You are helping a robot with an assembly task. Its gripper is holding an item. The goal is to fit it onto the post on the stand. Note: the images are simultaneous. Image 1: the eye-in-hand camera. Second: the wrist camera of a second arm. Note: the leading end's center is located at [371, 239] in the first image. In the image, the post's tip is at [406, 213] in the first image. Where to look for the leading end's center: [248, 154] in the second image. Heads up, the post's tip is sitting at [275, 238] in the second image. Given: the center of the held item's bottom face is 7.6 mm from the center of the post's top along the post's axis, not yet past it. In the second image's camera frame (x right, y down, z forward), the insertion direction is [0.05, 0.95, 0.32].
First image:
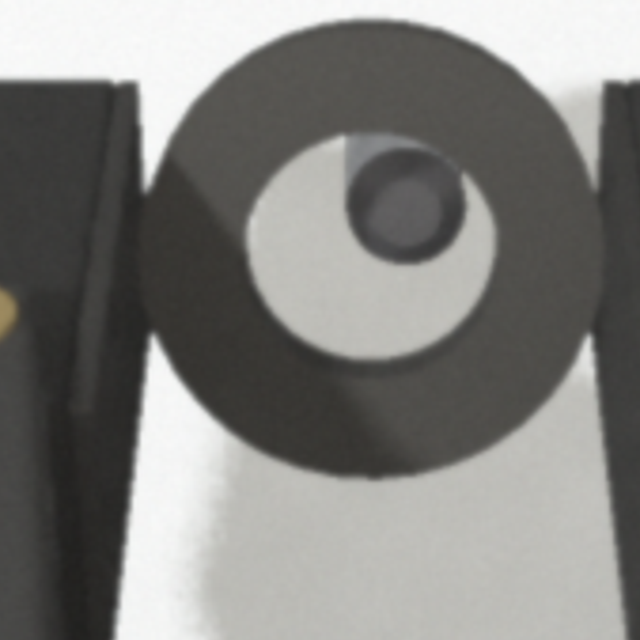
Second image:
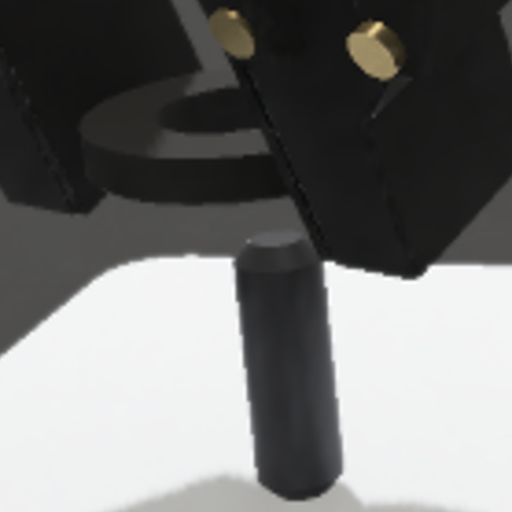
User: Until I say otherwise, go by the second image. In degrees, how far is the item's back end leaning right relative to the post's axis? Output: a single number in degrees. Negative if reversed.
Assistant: -1
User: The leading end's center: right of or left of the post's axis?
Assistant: left
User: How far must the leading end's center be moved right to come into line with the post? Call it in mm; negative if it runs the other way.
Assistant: +1.7
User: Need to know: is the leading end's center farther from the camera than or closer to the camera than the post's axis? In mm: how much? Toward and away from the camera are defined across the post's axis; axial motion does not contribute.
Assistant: 1.8 mm farther
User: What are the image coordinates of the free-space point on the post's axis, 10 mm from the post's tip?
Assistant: [264, 133]
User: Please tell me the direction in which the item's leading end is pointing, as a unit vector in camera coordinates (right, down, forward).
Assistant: [0.06, 0.95, 0.32]
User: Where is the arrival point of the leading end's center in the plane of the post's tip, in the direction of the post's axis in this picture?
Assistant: [256, 233]
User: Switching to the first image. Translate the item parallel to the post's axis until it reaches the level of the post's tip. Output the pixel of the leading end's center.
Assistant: [369, 211]
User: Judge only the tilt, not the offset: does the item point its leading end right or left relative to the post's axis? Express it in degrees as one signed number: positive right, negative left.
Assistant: +1
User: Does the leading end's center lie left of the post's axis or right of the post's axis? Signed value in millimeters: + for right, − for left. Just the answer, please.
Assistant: -2.5
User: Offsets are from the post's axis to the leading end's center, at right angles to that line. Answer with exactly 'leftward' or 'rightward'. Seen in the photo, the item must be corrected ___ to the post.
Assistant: rightward
